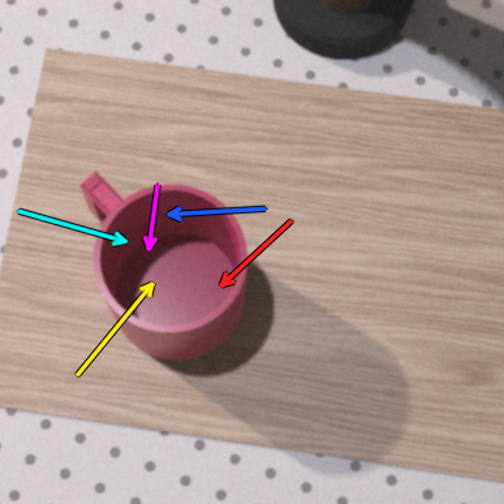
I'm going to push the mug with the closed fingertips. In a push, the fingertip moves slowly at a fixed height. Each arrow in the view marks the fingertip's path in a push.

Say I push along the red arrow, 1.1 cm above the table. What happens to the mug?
It slides, and turns clockwise by about 15° (seen from above).
